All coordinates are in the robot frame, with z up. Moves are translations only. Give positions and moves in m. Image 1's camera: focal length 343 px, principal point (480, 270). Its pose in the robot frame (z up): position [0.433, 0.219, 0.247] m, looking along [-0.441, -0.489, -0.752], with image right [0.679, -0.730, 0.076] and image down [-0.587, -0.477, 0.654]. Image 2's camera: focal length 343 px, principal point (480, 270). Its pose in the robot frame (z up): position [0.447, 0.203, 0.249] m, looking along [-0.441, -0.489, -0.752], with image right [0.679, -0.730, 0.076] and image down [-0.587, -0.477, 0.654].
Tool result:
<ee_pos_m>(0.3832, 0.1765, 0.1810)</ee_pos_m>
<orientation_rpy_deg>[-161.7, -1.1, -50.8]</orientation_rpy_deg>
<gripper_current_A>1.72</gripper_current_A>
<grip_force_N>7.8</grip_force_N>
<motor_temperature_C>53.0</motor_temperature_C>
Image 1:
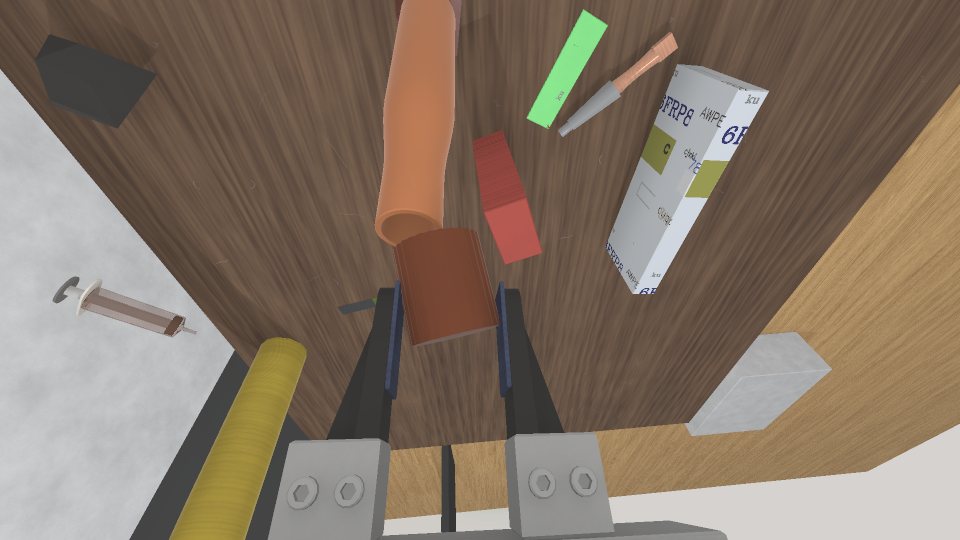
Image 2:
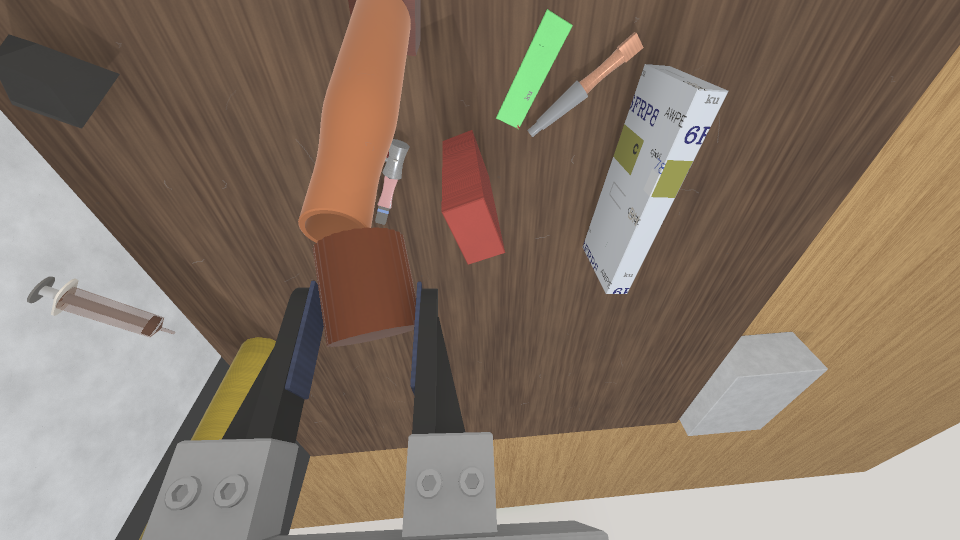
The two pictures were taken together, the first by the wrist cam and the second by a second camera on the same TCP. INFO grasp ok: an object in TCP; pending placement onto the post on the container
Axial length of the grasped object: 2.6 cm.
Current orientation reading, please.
[-161.7, -1.1, -50.8]

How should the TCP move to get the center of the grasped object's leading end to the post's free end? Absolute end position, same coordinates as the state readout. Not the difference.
(0.3793, 0.1833, 0.1764)
